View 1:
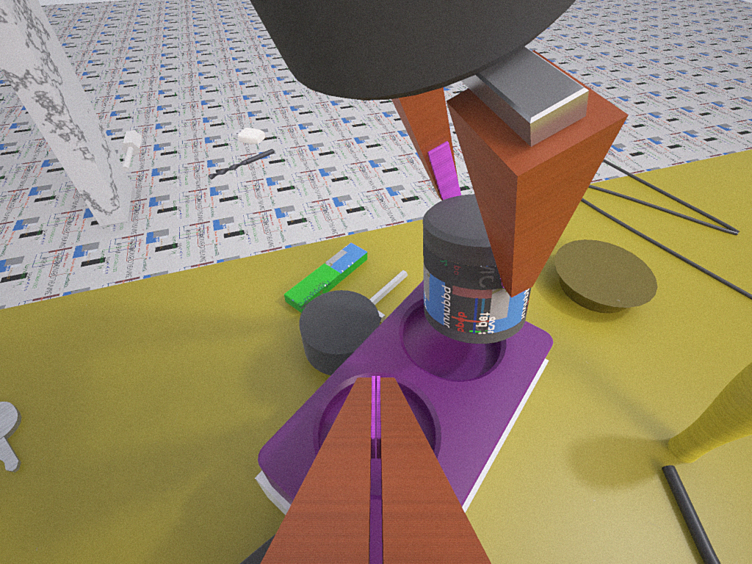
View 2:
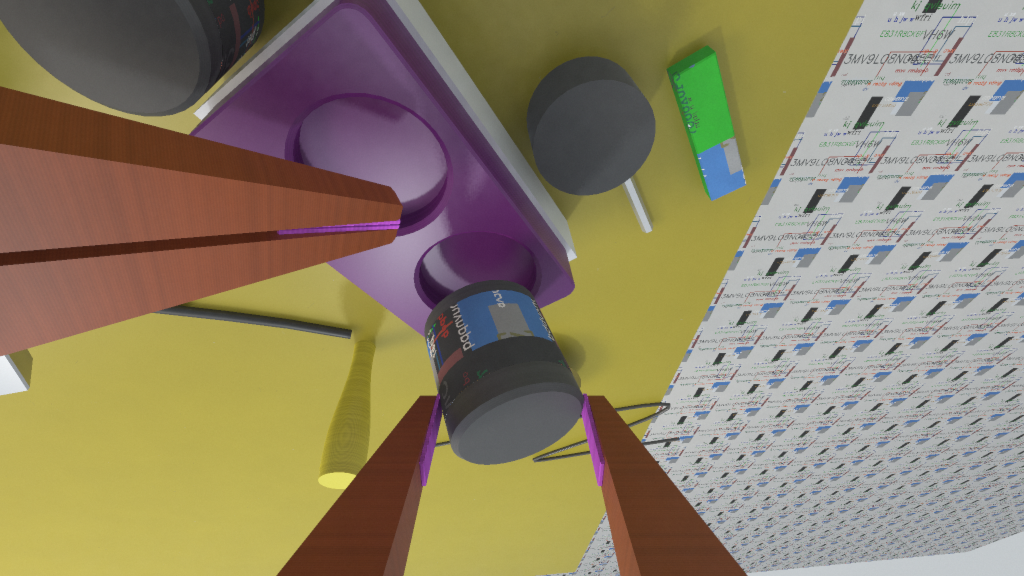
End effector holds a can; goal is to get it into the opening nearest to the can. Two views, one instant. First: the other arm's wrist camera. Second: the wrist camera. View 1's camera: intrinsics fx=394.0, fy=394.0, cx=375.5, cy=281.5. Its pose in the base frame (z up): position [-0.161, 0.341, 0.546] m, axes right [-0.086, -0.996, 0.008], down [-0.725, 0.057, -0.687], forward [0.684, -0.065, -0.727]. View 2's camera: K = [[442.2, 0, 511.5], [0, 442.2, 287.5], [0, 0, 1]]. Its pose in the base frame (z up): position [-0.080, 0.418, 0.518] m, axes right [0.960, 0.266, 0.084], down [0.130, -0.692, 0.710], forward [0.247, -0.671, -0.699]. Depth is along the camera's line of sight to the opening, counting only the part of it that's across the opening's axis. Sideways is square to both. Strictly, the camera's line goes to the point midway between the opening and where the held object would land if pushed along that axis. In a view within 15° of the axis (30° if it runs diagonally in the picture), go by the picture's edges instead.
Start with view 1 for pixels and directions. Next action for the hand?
Tilt the can's back end 9° to the right and 10° toward the viewer, pivoting on its leading end. Move the can 7.3 mm to the left and 6.3 mm toward the viewer. Then slide it straight in.
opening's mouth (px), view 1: (451, 334)
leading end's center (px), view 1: (473, 312)
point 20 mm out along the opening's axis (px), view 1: (458, 308)
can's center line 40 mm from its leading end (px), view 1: (479, 239)
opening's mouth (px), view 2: (478, 281)
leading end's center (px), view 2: (480, 319)
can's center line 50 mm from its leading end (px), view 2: (519, 425)
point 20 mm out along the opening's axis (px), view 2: (480, 317)
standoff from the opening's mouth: 13.0 mm
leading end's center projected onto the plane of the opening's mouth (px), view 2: (479, 297)
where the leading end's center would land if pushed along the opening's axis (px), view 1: (468, 328)
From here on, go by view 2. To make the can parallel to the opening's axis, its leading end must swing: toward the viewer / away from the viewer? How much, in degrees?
toward, 1°
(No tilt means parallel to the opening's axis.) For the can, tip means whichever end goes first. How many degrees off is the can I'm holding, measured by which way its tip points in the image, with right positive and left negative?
-13°
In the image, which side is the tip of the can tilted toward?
Left
